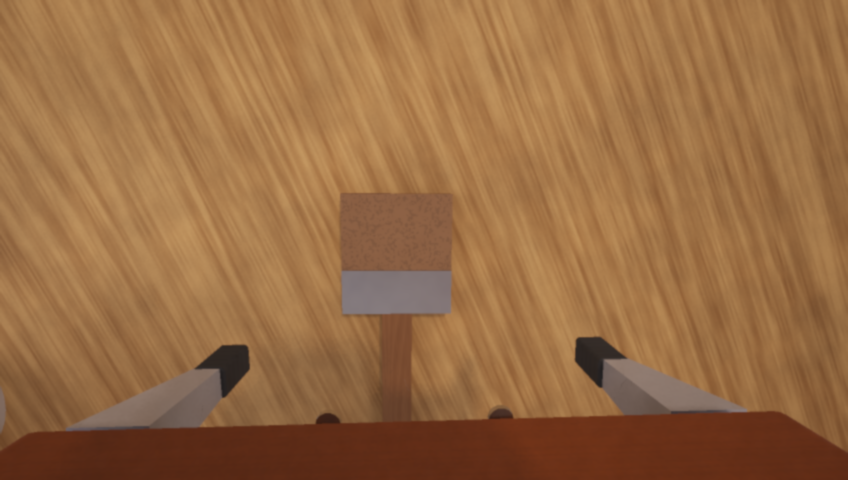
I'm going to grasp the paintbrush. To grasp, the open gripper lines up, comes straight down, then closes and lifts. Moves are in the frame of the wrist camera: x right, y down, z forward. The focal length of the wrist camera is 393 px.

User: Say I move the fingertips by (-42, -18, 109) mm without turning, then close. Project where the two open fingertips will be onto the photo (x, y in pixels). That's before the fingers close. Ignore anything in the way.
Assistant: (260, 273) and (438, 270)

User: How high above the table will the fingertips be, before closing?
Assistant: 3 mm

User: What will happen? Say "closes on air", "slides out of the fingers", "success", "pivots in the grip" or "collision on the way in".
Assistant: collision on the way in

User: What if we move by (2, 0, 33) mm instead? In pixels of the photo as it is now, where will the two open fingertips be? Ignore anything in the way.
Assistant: (291, 333) and (549, 327)

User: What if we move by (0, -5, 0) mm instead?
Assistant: (249, 341) and (574, 333)

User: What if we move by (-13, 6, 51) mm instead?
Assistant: (270, 337) and (504, 331)

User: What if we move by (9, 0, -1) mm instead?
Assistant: (277, 359) and (603, 352)

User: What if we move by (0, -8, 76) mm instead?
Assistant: (314, 298) and (519, 294)

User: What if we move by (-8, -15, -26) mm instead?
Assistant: (177, 328) and (581, 320)
